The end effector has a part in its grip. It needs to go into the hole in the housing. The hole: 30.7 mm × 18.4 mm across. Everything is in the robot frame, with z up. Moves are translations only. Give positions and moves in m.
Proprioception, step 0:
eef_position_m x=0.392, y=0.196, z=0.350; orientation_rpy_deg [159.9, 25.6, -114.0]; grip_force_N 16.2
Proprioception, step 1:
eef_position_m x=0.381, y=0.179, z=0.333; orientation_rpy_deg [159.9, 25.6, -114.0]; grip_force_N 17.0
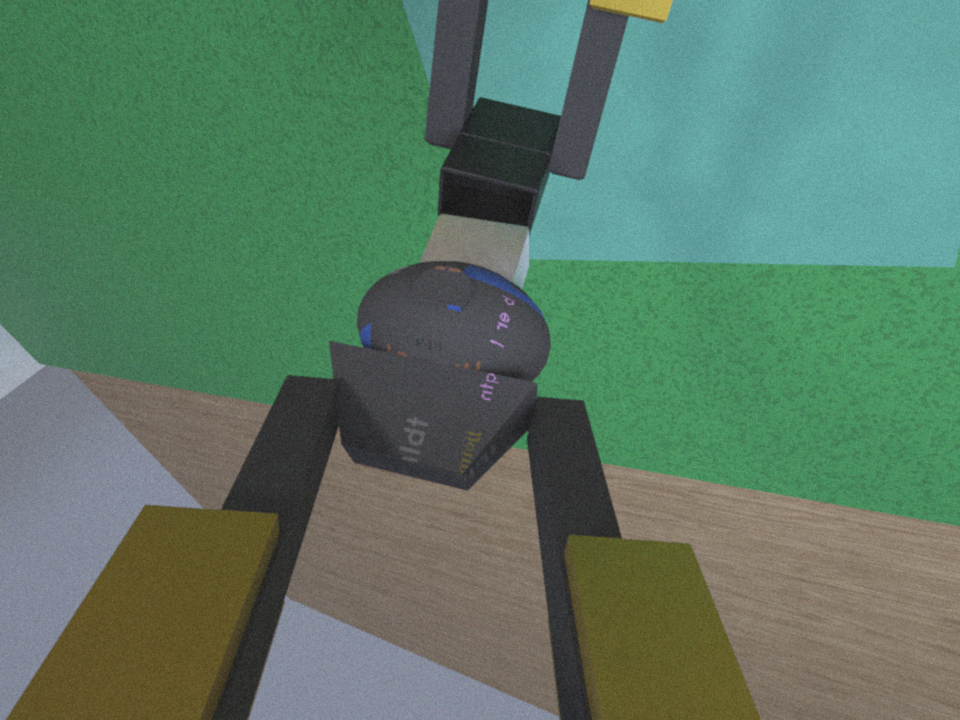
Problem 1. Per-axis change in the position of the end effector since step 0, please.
x=-0.011, y=-0.017, z=-0.017

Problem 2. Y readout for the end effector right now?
0.179 m
